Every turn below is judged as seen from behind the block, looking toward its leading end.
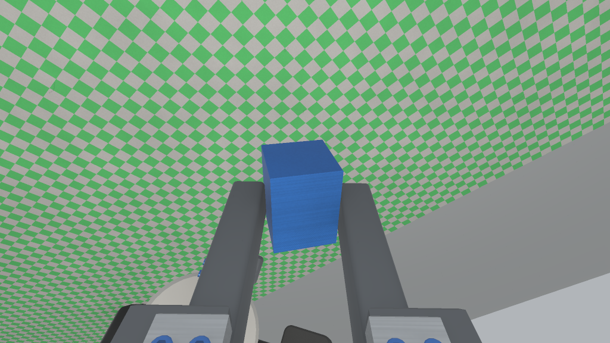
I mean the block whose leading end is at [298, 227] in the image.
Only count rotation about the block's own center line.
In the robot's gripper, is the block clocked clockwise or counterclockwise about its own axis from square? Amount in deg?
14 degrees counterclockwise

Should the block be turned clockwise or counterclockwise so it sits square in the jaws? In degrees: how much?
14 degrees clockwise
